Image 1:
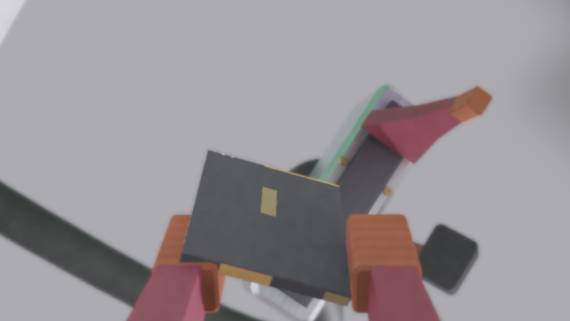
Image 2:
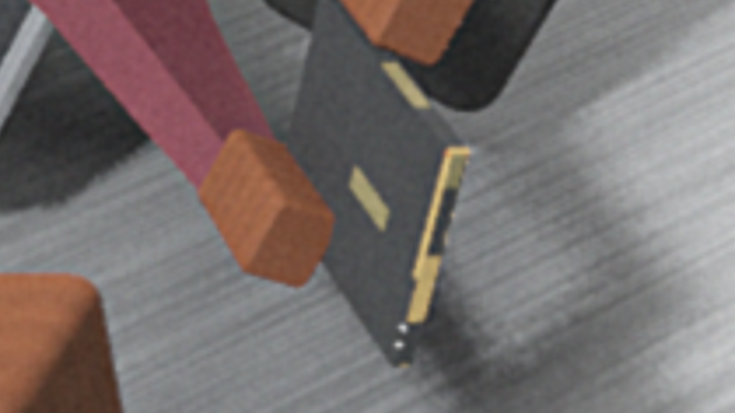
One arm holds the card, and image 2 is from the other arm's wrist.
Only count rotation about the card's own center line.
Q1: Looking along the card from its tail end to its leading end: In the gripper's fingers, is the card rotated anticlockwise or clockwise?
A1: Clockwise
